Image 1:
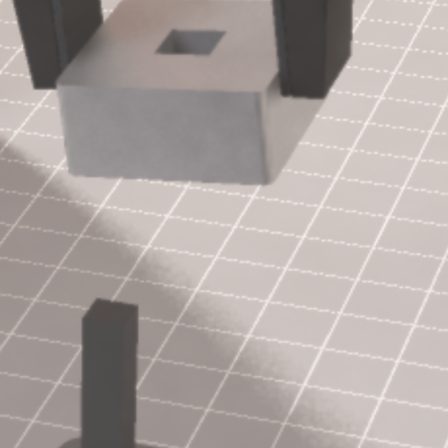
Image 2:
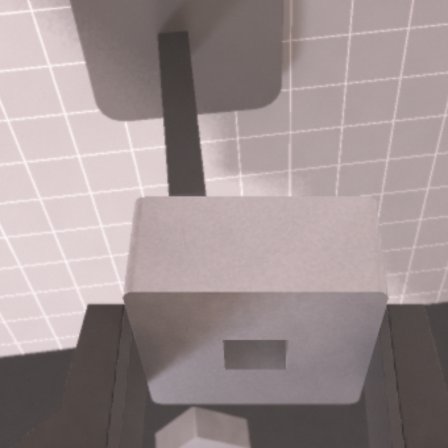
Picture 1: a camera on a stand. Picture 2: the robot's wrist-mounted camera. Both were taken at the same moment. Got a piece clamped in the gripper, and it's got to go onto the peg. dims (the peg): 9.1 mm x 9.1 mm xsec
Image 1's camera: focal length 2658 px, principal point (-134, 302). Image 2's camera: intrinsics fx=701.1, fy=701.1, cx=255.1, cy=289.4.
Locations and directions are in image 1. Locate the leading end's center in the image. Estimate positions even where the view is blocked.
(200, 133)
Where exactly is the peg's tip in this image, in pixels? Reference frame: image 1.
(110, 311)
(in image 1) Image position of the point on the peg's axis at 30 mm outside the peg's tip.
(113, 179)
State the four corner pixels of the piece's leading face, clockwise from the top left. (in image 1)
(134, 84), (331, 91), (272, 186), (65, 176)
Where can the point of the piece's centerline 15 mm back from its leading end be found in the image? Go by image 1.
(193, 65)
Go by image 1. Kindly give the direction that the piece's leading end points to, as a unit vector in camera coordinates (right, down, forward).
[0.16, 0.87, 0.47]
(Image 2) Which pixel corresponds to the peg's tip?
(189, 205)
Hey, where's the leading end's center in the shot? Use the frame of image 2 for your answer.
(255, 266)
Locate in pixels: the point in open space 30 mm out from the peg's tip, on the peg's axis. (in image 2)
(198, 305)
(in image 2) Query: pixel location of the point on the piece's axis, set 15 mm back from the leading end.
(255, 331)
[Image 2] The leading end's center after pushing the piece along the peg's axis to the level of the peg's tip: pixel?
(237, 147)
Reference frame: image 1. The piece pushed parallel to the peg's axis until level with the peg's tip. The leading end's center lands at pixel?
(195, 283)
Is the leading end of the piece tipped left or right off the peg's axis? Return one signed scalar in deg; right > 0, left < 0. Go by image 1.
8
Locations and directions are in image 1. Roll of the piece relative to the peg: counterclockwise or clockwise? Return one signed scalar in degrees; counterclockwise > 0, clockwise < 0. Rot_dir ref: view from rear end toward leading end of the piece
-1
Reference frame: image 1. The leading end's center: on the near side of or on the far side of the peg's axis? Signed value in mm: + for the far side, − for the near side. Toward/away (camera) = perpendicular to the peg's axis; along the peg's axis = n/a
13.0
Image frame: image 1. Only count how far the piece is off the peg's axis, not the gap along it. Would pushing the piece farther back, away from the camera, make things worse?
Yes
